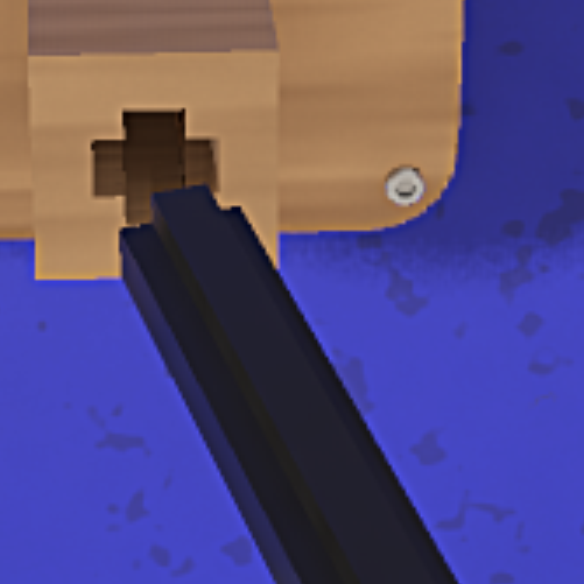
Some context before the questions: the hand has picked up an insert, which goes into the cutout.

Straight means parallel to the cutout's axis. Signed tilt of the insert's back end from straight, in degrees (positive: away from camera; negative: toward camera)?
+9°
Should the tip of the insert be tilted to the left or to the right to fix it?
The tip should be tilted to the right.
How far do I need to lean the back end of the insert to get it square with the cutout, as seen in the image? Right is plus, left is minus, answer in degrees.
-14°
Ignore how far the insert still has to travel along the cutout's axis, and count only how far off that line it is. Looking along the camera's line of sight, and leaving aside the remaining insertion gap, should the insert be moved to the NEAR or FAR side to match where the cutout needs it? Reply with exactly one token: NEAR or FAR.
FAR
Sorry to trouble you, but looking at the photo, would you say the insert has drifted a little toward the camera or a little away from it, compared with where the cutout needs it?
toward
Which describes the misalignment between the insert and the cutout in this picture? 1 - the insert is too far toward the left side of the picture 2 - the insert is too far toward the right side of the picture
2
